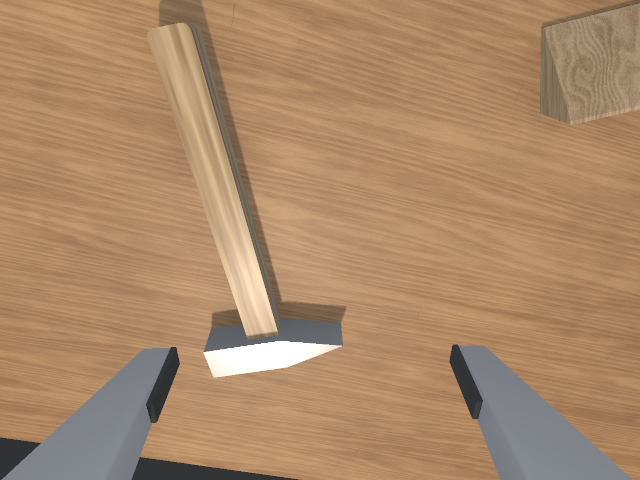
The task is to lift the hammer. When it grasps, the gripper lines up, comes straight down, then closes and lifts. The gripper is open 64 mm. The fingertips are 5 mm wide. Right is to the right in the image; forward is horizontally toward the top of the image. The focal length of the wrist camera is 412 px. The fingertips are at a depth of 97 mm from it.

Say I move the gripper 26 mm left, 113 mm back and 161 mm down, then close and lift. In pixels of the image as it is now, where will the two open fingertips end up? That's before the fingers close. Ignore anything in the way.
(233, 313) and (323, 313)

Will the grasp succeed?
Yes.

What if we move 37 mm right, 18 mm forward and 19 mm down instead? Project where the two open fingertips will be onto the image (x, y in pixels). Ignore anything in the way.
(332, 247) and (579, 245)

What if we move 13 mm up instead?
(160, 400) and (469, 397)
